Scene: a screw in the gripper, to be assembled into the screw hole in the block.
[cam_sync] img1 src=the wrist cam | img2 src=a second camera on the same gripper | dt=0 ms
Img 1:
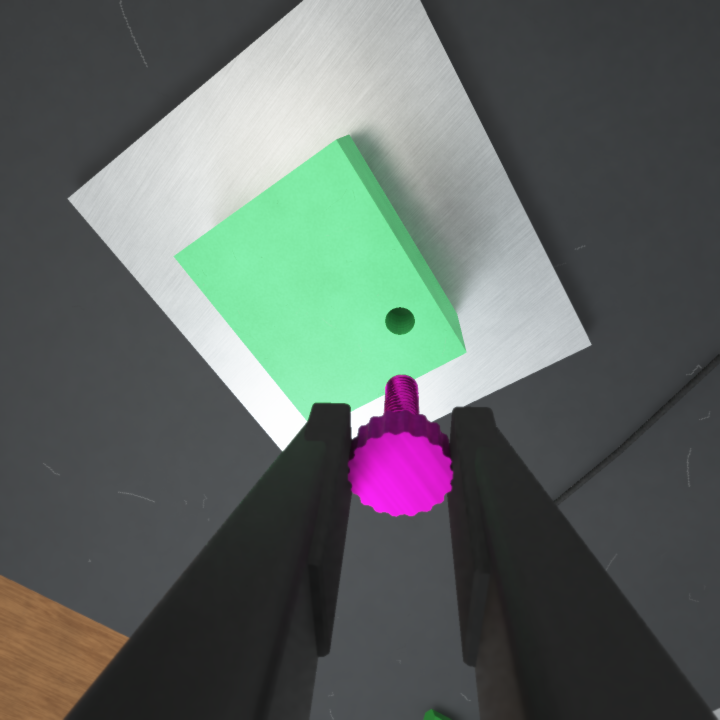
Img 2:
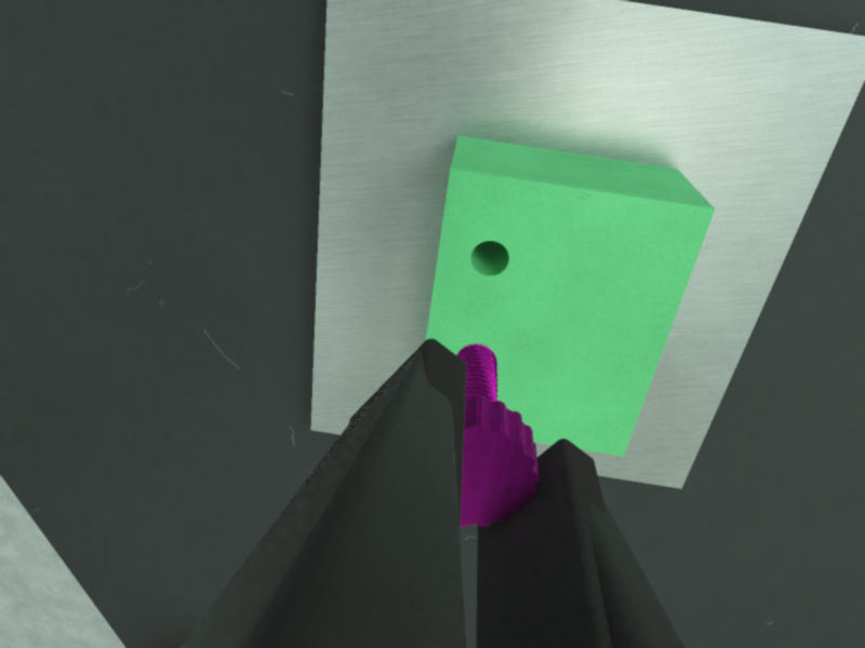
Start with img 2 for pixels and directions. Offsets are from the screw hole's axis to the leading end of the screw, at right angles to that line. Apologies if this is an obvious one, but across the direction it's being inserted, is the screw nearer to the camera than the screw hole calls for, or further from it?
further
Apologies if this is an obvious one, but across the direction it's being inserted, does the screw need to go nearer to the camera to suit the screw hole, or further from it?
nearer
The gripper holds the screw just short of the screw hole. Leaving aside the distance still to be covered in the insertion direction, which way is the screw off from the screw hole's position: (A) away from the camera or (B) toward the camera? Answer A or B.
A
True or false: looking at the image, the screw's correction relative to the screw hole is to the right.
True
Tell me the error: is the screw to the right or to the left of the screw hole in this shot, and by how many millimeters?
To the left, 2 millimeters
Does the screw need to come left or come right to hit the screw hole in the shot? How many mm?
Right, 2 mm
